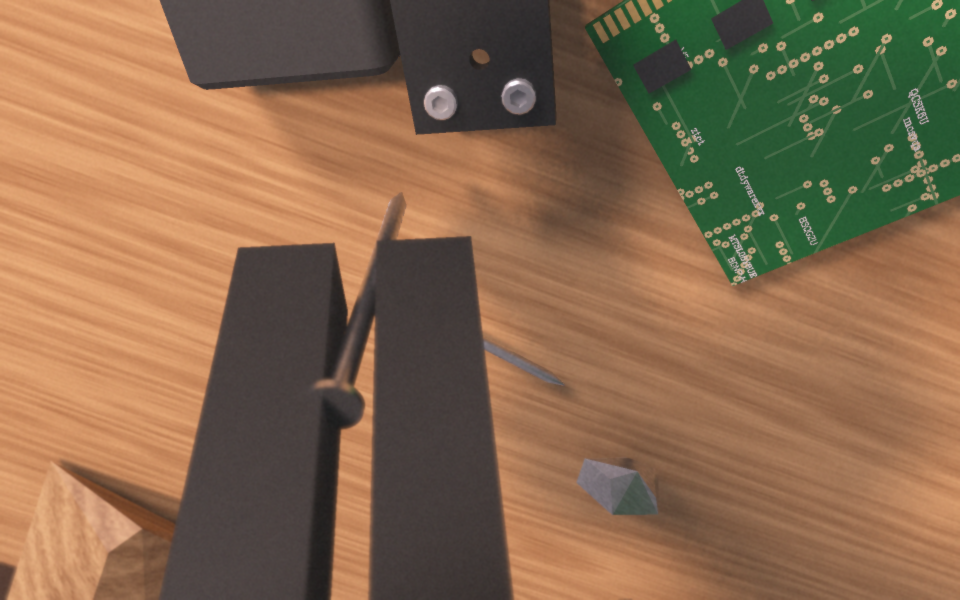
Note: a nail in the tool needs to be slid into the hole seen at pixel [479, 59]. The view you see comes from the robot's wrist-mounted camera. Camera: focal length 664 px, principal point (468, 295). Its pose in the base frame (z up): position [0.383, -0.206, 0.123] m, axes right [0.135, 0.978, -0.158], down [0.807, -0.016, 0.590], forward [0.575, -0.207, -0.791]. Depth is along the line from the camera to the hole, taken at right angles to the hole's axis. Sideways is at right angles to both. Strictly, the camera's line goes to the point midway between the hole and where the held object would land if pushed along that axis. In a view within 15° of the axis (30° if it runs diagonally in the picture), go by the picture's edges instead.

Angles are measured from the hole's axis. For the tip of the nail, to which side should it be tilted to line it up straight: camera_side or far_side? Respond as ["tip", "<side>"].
["tip", "camera_side"]
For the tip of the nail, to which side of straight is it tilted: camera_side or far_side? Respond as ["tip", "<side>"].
["tip", "far_side"]
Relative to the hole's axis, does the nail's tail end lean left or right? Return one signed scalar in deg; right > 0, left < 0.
4
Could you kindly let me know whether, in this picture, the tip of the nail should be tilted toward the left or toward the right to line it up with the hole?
The tip should be tilted toward the right.
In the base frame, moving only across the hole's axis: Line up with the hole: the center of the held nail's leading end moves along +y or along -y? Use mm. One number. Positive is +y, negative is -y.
15
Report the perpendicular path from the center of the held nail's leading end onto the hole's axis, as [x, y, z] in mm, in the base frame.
[-19.0, 15.0, 0.0]
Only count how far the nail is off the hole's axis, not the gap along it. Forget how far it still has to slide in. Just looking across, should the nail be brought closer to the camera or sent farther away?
closer
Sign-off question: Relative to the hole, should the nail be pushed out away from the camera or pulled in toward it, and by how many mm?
In toward the camera, 24 mm
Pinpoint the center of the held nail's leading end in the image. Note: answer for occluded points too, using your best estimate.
(401, 193)
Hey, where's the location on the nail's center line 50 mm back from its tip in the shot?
(336, 398)
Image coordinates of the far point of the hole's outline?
(474, 68)
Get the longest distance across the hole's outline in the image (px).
21 px
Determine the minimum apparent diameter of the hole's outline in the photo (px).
20 px
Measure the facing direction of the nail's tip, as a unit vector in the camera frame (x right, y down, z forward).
[0.06, -0.58, 0.82]
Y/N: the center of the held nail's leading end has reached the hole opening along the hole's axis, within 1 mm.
No
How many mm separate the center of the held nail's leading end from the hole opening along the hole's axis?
7 mm
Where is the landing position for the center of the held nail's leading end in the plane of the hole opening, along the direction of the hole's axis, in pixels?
(410, 174)
